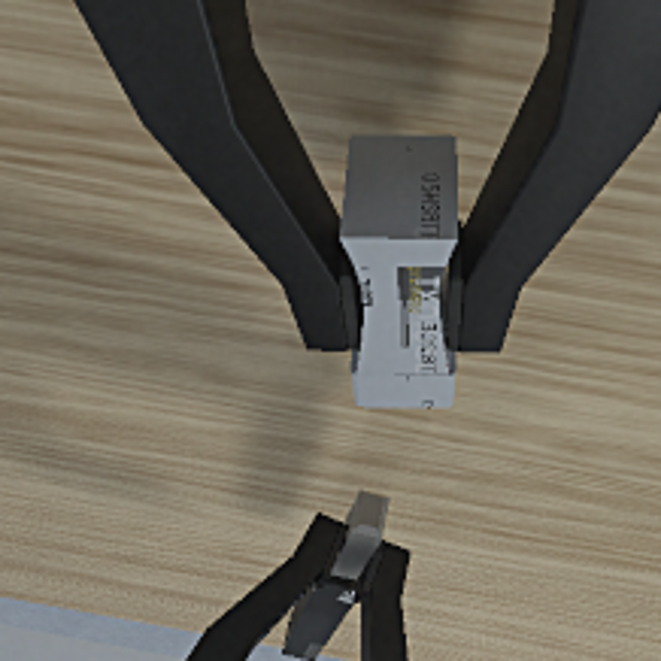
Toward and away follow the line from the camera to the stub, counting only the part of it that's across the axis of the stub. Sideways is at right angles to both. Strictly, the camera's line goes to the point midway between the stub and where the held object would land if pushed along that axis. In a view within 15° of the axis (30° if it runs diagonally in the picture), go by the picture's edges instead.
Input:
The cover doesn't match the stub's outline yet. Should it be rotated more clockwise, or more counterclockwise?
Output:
It should be rotated more clockwise.

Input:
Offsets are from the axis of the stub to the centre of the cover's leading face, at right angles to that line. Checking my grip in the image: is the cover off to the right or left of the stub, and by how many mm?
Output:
Left, 9.5 mm

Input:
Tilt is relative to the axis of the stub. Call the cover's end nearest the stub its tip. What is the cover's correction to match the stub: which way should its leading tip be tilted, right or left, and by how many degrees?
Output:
Left, 17 degrees
